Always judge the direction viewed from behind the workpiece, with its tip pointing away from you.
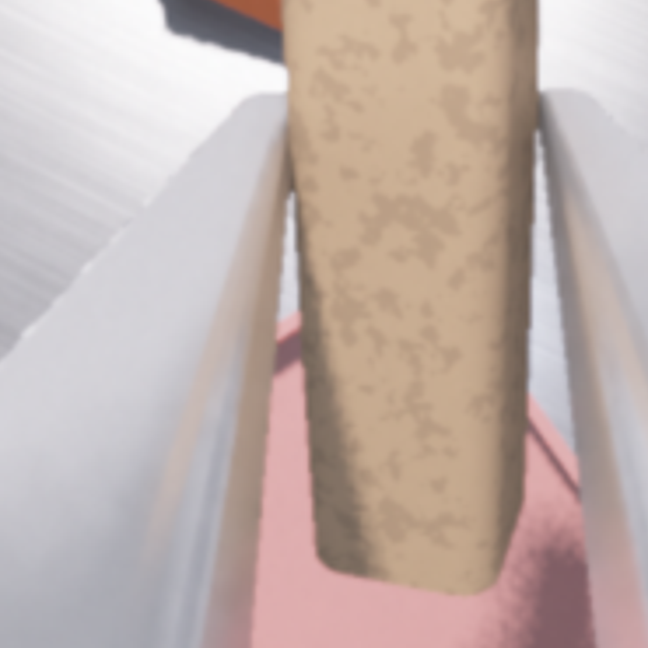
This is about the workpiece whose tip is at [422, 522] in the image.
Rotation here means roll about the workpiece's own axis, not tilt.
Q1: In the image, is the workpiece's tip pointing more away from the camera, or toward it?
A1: Away
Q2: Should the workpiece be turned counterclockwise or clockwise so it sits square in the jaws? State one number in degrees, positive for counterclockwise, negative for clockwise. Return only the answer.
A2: 16
